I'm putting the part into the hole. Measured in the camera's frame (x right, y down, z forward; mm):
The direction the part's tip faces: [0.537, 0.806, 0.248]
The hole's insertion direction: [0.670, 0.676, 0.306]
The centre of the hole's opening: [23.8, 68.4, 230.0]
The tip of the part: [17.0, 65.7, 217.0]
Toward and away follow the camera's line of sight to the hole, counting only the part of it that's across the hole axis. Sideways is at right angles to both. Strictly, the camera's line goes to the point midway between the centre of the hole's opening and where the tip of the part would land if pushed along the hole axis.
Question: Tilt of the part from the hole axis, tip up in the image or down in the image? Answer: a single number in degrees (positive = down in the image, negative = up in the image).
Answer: 11.1

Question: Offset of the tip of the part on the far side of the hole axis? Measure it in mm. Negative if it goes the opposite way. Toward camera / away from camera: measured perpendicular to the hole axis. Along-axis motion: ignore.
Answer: -9.7

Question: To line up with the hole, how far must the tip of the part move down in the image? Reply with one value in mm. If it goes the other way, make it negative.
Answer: -4.6
